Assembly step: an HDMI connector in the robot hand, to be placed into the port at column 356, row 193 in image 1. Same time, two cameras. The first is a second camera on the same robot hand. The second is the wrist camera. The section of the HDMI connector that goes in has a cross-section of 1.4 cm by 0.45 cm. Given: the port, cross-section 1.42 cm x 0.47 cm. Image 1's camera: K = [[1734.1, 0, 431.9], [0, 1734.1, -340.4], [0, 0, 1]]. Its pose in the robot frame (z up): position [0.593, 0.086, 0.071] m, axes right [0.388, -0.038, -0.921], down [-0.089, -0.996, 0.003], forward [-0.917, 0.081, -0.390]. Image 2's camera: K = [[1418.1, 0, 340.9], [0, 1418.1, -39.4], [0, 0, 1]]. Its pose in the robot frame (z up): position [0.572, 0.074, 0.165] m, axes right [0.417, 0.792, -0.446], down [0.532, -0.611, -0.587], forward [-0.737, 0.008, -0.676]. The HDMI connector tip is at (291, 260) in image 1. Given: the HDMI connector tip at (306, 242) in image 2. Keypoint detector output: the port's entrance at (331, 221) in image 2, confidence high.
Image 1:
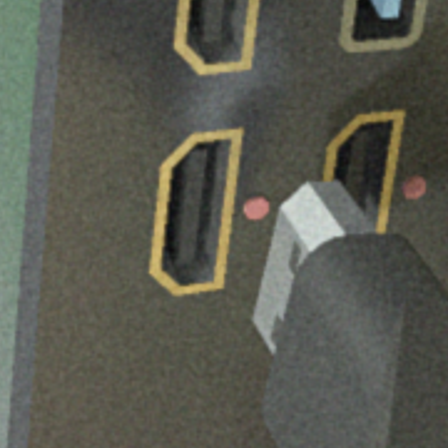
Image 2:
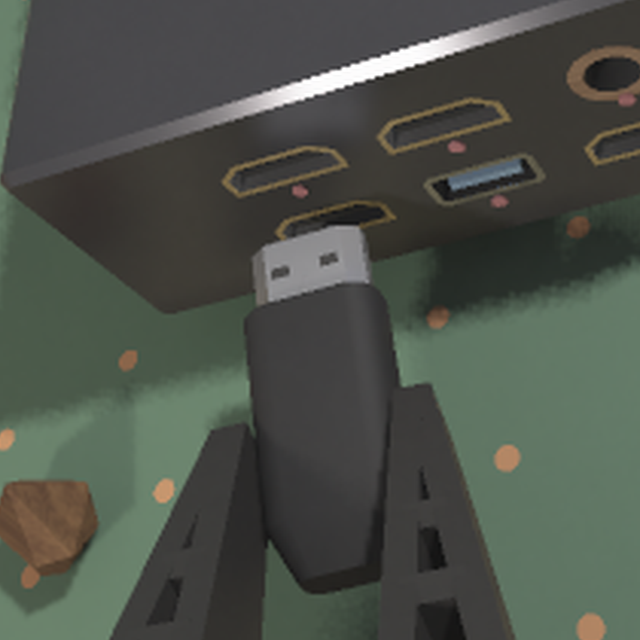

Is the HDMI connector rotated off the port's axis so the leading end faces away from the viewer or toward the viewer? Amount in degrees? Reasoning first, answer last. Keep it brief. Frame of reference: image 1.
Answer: Leading end at (291, 260)
10 mm back along its center line: (342, 338)
If it were straight, that would be at (331, 352)
The difference has a component of 5.5 px toward the viewer
At about 9.69 px/mm, that's 5.5 / 9.69 = 0.6 mm
Its back end leans asin(0.6 / 10) = 3° that way, so its leading end points away from the viewer
Answer: away, 3°
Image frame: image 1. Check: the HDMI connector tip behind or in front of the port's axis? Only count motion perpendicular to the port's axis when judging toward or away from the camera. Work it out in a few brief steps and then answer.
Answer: Image 1: leading end at (291, 260), port at (356, 193)
Image 2: leading end at (306, 242), port at (331, 221)
Let g be the gap along the axis, d the offset away from image 1's camera, and s the offset to the right in image 1
s ≈ -6.9 mm
In image 1 it looks 2.0 mm out along the axis: 0.69 g + 0.72 d + 0.02 s = 2.0
In image 2 it looks -3.1 mm across the axis (right is positive): -0.6 d + 0.8 s = -3.1
Solving: g = 7.3 mm, d = -4.0 mm
Answer: in front
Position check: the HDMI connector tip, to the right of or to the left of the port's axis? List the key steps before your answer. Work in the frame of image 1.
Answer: Leading end at (291, 260), port at (356, 193)
Gap along the axis ≈ 7.3 mm
Pushed straight in, it lands at (265, 200)
Its miss has a component of 85.5 px to the left
Scale that way ≈ 12.35 px/mm
Offset = 85.5 / 12.35 = 6.9 mm
Answer: left
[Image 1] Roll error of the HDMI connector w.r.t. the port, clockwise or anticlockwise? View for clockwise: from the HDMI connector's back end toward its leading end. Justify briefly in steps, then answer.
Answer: Across its leading end, its midline runs from (265, 262) to (317, 259)
Matched to the port, that would run from (264, 265) to (318, 255)
So it's rolled about 9° clockwise
Answer: clockwise
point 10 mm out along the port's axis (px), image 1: (397, 274)
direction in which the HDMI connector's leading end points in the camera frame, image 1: [-0.44, -0.28, 0.85]
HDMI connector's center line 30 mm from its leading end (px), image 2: (339, 485)
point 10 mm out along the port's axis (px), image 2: (332, 290)
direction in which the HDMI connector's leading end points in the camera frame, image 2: [-0.14, -0.76, 0.64]
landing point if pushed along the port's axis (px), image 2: (306, 191)
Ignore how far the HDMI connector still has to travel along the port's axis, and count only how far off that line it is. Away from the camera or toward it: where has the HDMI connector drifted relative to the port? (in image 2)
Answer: Toward it
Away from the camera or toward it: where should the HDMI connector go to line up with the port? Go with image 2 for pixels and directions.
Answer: Away from it
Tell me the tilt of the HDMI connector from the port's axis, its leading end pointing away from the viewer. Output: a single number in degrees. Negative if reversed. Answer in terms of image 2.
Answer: -1
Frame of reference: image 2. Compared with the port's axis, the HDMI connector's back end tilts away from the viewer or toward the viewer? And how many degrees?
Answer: away, 1°
